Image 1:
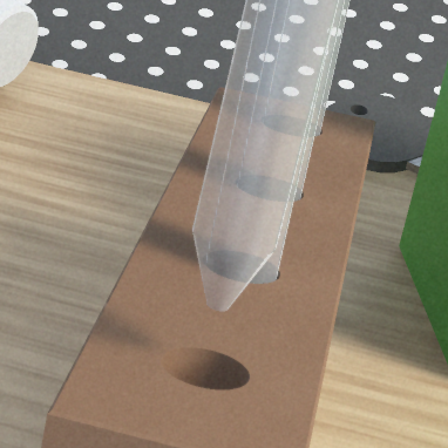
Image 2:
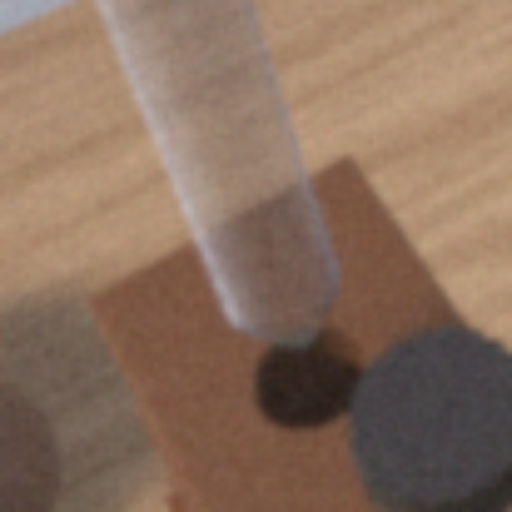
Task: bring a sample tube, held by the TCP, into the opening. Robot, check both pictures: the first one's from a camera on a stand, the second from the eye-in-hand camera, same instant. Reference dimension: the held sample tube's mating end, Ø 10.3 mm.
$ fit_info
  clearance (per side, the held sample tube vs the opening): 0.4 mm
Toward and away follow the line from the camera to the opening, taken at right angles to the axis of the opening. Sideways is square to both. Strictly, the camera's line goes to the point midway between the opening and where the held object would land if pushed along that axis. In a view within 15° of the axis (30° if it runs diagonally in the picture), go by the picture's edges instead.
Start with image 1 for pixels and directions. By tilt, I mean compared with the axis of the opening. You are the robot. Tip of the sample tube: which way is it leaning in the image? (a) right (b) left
b
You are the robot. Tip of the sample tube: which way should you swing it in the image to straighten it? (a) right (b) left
a
